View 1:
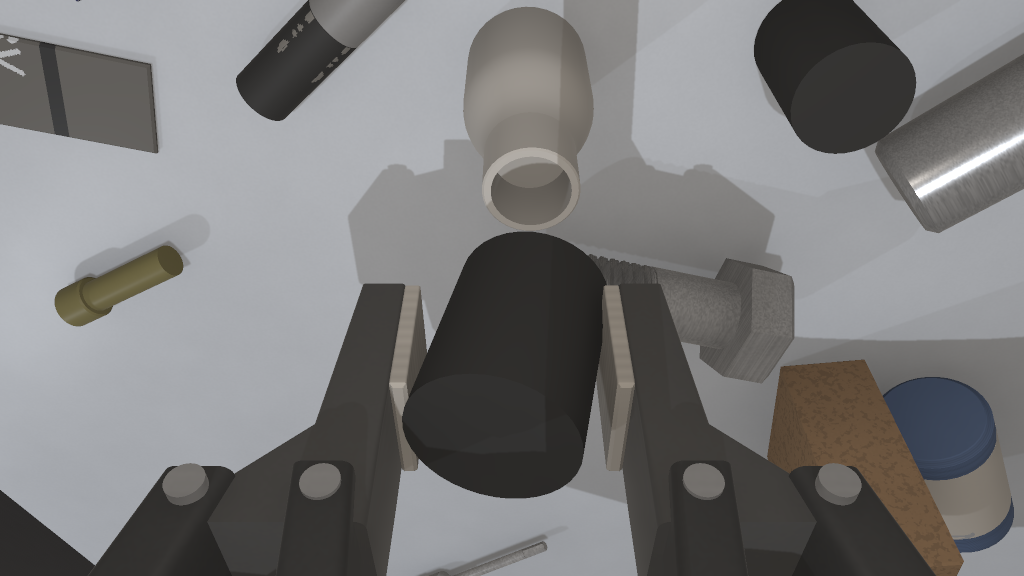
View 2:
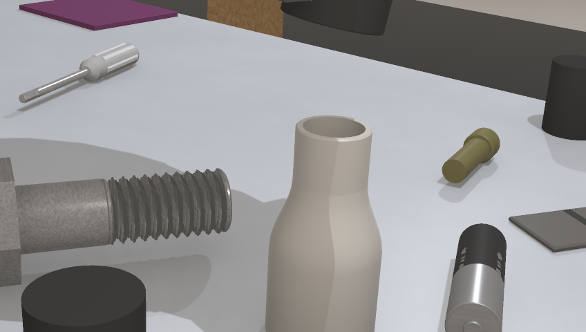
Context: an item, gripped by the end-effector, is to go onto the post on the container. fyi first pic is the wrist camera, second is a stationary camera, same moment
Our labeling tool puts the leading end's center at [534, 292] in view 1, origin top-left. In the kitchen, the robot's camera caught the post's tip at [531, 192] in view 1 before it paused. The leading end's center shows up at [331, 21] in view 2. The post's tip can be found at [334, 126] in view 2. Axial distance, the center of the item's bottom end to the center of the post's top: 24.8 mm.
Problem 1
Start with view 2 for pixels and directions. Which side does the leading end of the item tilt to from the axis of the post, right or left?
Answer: Left
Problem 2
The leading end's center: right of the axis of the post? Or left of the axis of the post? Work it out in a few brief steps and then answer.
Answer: Leading end at [331, 21], post at [334, 126]
Gap along the axis ≈ 24.8 mm
Pushed straight on, it lands at [325, 122]
Its miss has a component of 9.2 px left
Scale that way ≈ 4.13 px/mm
Offset = 9.2 / 4.13 = 2.2 mm
So: Left
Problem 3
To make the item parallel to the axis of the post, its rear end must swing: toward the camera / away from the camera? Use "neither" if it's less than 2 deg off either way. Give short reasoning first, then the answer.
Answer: If it were straight, the item would be seen about 78° from end-on
It's seen about 84° from end-on
Its rear end leans 84 - 78 = 6° away from the camera, so its leading end points toward the camera
So: Toward
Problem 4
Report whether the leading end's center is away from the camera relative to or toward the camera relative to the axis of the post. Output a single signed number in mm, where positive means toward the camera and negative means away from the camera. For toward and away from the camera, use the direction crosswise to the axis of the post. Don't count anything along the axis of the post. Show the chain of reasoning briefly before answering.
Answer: View 2: leading end at [331, 21], post at [334, 126]
View 1: leading end at [534, 292], post at [531, 192]
Let g be the gap along the axis, d the offset away from view 2's camera, and s the offset to the right in view 2
s ≈ -2.2 mm
In view 2 it looks 24.4 mm out along the axis: 0.95 g + 0.32 d = 24.4
In view 1 it looks -0.1 mm across the axis (right is positive): -0.65 d - 0.76 s = -0.1
Solving: g = 24.8 mm, d = 2.7 mm
So: -2.7
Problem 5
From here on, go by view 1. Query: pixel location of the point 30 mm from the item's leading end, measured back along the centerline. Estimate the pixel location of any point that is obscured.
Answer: [494, 429]
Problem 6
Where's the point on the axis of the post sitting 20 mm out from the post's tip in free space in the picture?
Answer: [533, 257]
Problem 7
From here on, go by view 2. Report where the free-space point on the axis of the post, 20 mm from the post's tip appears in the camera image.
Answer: [339, 45]
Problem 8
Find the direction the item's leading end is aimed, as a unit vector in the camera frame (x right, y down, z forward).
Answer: [-0.23, 0.94, 0.26]
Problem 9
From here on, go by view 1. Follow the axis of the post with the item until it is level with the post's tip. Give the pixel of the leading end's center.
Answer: [531, 208]
